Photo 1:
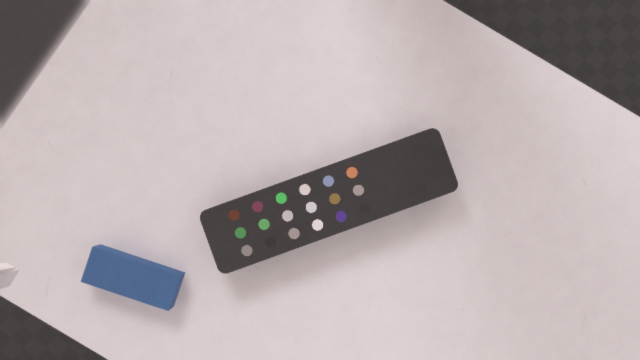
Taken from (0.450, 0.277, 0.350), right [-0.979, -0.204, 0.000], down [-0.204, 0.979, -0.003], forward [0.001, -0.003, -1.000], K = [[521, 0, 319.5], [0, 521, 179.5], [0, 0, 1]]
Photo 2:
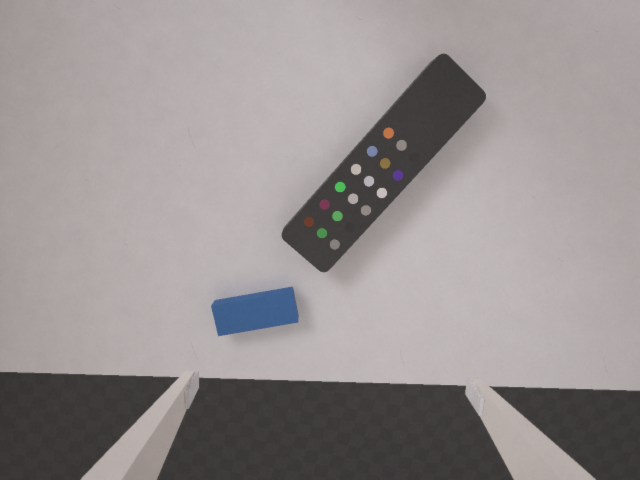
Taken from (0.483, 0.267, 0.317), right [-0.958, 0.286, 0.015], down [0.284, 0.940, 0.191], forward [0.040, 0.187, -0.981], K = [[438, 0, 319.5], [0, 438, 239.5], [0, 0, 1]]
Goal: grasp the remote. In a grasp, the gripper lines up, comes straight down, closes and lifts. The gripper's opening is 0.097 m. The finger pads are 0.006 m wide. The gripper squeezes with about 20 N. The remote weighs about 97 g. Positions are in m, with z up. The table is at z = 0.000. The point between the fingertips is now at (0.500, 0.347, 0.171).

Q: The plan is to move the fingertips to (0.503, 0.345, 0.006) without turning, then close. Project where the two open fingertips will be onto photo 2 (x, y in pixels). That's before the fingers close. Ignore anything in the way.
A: (252, 264) and (384, 268)

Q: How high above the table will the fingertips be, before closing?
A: 0.006 m

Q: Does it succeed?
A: No

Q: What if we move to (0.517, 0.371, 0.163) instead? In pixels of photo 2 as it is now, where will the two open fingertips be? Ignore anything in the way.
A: (183, 435) and (430, 441)

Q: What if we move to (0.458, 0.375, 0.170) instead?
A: (330, 414) and (589, 420)
